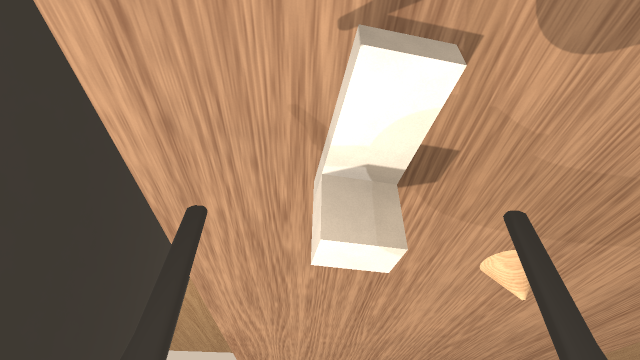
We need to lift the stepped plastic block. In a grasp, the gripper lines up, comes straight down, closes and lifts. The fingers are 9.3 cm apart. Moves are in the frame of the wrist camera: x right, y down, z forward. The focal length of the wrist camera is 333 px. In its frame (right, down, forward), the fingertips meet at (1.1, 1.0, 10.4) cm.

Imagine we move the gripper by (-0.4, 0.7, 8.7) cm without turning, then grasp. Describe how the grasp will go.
It's held firmly, and lifts cleanly.

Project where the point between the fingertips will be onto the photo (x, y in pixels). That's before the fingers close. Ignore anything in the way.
(332, 209)

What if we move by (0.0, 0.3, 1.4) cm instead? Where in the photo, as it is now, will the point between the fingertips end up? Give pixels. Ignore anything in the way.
(350, 216)

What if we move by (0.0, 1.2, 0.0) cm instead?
(354, 250)

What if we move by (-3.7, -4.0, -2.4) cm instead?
(212, 54)

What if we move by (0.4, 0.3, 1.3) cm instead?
(362, 216)
